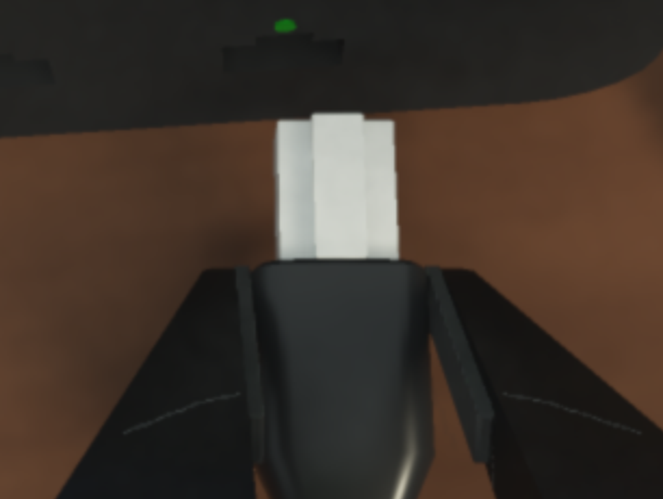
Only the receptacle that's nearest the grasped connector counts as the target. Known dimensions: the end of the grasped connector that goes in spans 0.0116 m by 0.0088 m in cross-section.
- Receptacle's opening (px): (282, 56)
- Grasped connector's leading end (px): (332, 129)
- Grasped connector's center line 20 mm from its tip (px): (337, 320)
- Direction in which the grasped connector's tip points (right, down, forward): [0.00, -0.96, 0.27]
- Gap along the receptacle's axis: 7.4 mm
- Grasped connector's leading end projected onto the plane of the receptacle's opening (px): (326, 62)
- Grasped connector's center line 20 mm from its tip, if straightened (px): (348, 320)
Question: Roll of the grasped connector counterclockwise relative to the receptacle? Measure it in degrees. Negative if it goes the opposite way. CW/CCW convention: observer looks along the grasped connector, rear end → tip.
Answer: -2.5
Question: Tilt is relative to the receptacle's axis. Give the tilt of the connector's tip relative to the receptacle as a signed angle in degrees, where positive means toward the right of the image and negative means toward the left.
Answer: +3.2°
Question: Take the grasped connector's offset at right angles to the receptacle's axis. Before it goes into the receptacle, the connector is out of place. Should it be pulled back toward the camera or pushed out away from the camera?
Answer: Pulled back
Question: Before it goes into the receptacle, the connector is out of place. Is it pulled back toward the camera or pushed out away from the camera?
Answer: Pushed out
